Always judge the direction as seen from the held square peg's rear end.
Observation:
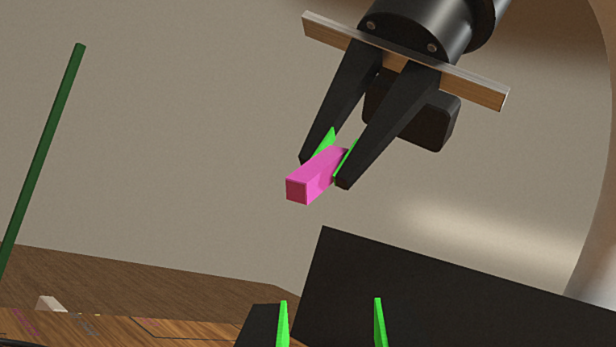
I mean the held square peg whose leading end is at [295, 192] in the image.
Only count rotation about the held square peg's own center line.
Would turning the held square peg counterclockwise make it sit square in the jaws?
Yes

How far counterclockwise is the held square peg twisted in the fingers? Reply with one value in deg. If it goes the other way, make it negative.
-14
